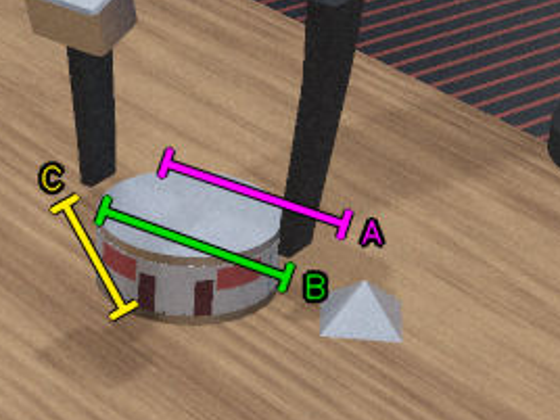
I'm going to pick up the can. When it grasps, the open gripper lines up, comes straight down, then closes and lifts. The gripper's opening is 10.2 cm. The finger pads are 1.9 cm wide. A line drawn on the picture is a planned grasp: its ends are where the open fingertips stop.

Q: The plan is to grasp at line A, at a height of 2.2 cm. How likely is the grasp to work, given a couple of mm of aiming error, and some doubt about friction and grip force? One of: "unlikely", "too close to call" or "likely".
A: unlikely
